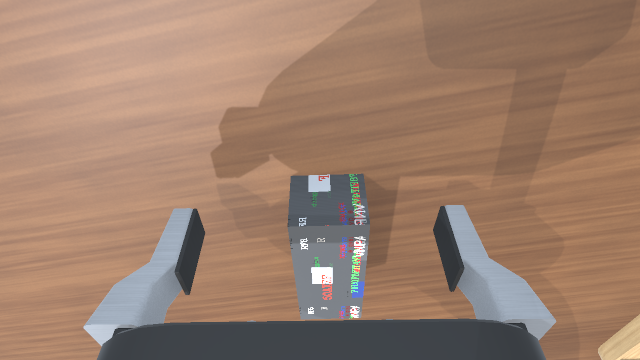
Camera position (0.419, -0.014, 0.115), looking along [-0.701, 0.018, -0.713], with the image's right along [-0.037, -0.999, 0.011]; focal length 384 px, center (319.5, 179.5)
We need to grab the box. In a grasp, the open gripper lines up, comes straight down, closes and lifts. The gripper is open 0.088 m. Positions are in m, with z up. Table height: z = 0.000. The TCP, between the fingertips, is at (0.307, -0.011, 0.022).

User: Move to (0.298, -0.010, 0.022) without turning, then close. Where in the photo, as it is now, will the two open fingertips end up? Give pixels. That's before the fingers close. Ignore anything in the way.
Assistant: (205, 234) and (429, 232)

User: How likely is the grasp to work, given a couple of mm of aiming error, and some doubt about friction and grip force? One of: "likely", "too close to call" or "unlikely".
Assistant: likely

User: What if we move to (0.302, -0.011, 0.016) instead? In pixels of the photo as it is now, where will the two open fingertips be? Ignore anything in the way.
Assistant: (207, 216) and (430, 213)

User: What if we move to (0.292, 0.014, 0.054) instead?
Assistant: (123, 322) and (379, 318)
